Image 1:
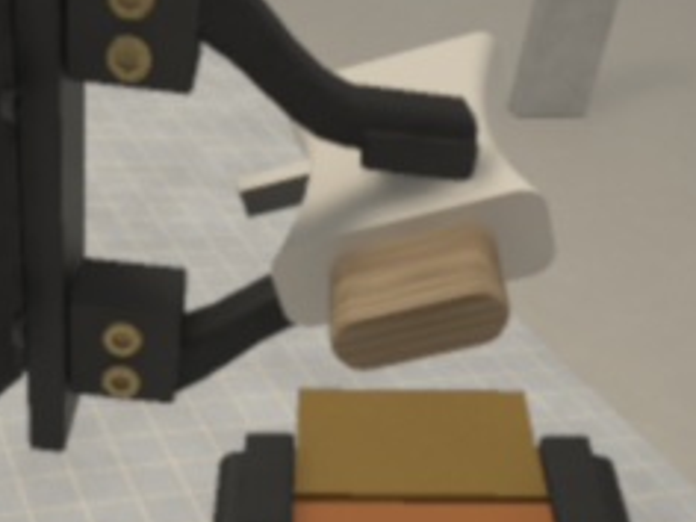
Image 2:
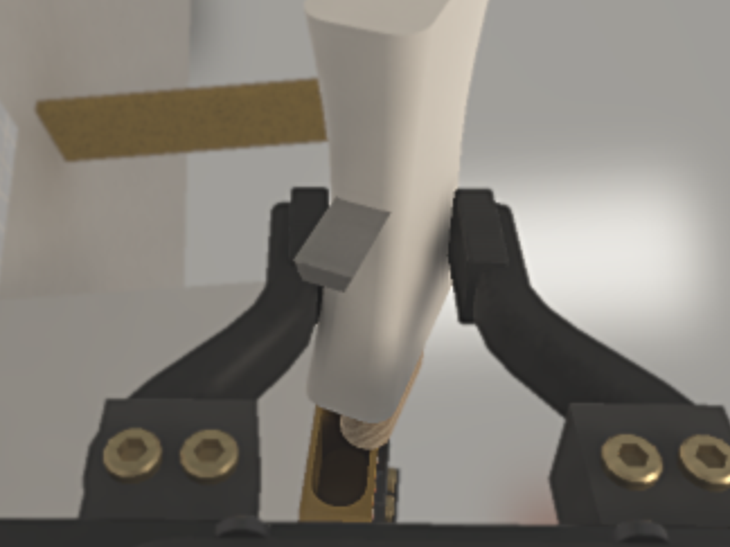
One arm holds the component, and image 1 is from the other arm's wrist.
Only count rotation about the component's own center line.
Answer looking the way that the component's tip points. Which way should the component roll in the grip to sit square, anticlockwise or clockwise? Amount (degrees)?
anticlockwise, 22.9°
